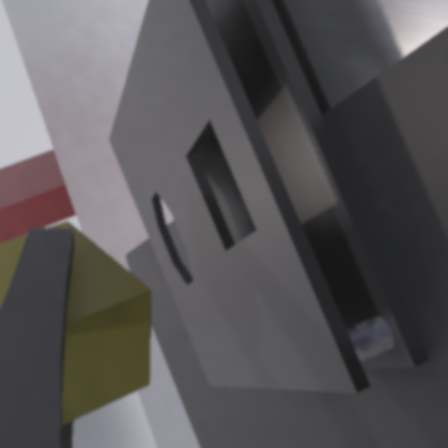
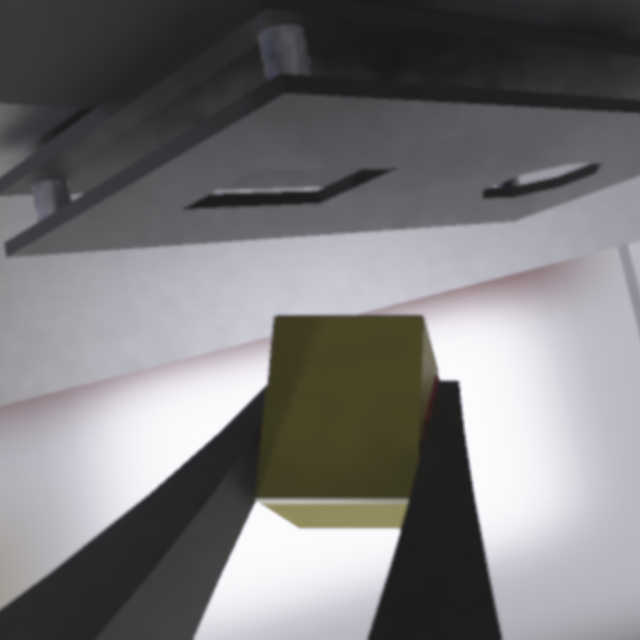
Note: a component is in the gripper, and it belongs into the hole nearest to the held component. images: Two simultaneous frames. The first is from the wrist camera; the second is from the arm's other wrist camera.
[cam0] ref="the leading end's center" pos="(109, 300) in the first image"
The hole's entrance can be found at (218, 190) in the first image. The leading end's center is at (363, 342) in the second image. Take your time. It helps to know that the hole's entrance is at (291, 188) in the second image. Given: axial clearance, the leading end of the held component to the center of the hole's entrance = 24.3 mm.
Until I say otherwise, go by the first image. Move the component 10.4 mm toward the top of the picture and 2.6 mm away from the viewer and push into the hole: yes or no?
No. Tilt the component's back end 20° away from the viewer, pivoting on its leading end. Turn it 44° anticlockwise, as seen from its back end. Then make that move, and guide it straight in.
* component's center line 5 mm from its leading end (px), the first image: (83, 310)
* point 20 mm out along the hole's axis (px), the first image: (108, 232)
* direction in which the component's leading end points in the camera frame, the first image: [0.81, -0.29, 0.51]
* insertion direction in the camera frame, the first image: [0.91, -0.36, 0.19]
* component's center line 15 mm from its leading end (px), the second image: (355, 456)
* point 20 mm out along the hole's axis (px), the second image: (319, 325)
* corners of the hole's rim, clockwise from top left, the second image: (179, 209), (256, 169), (397, 168), (319, 203)
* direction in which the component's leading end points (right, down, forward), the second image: [0.00, -0.92, 0.40]
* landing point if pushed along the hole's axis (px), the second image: (326, 166)
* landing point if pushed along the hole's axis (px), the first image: (244, 245)
